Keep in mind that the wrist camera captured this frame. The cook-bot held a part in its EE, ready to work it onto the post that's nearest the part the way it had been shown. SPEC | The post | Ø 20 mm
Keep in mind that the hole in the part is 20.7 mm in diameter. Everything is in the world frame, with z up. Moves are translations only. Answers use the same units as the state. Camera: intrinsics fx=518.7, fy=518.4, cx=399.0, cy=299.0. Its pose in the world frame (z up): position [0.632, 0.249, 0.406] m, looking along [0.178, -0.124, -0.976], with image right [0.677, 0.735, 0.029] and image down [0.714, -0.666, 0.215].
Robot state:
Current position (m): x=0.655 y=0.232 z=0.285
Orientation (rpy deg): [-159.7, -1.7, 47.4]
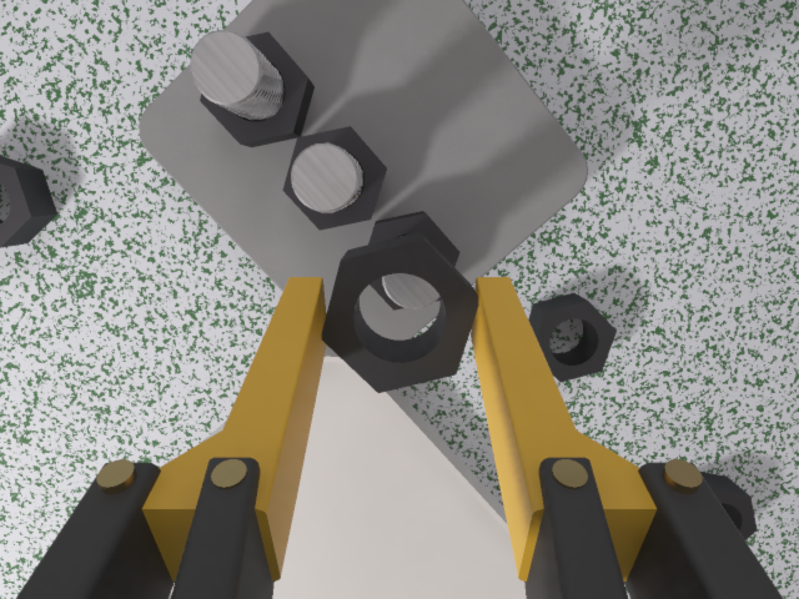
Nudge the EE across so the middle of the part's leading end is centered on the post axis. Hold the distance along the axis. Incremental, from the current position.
x=0.002 y=0.005 z=0.000
